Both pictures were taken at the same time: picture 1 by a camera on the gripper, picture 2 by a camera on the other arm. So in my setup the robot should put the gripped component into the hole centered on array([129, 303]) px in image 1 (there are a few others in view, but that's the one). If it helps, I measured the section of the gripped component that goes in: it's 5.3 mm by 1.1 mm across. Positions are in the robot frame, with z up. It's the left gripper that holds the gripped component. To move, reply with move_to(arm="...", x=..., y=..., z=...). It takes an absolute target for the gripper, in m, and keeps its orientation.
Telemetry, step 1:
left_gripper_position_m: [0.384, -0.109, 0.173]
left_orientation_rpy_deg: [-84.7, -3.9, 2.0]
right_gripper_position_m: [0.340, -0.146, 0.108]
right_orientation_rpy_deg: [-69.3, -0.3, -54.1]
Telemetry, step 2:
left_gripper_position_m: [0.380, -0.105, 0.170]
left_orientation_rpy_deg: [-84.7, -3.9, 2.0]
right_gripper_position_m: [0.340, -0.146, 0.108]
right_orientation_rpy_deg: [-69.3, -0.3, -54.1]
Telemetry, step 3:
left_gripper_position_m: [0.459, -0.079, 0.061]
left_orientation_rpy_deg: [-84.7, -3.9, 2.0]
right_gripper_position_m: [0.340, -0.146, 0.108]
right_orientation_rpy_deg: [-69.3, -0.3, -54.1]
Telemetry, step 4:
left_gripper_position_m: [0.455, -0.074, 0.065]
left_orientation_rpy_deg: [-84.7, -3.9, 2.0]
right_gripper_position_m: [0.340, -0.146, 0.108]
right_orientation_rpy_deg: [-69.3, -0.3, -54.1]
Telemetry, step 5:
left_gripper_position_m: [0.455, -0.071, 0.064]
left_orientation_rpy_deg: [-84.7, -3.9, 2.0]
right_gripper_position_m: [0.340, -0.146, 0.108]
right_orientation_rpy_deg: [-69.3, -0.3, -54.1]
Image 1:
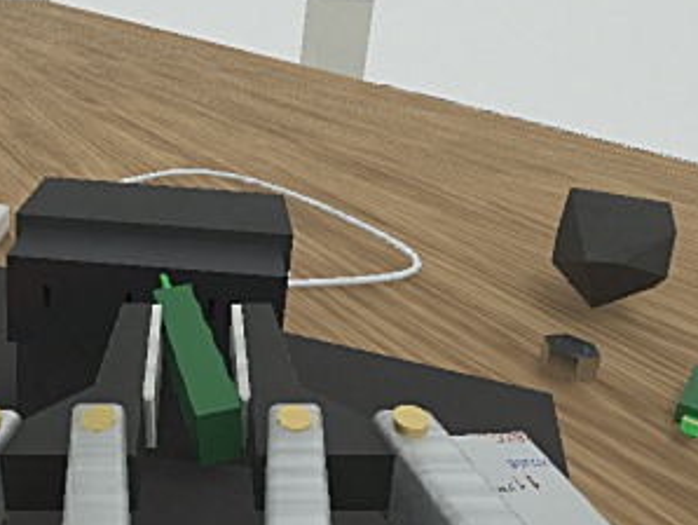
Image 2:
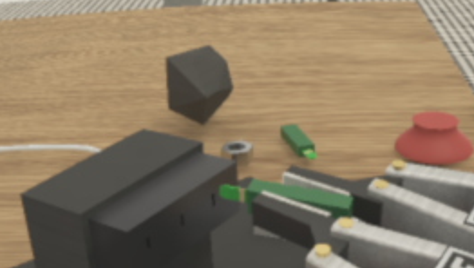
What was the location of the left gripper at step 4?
[0.455, -0.074, 0.065]
